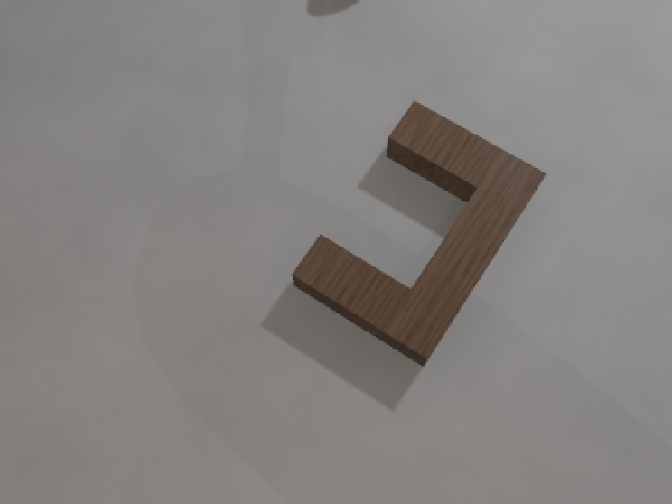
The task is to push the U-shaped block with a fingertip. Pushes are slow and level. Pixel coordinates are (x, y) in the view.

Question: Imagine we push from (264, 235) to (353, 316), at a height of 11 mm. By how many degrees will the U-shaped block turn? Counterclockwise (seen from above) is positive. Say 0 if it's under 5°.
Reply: 28
